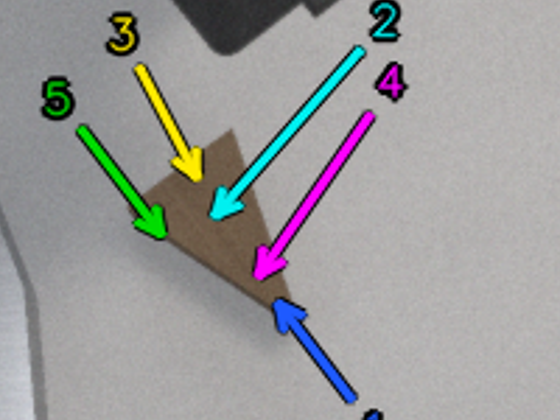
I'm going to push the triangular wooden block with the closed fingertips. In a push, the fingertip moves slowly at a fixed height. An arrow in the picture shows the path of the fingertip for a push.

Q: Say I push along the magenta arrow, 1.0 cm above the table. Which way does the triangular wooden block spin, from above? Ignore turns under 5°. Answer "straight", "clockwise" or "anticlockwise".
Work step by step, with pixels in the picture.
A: The push goes from [369, 116] to [259, 274].
In the picture, it goes mostly down.
The center of mass is at [221, 225].
The push's line passes right of the center of mass.
Pushing down, right of the center of mass, turns it clockwise.
Answer: clockwise
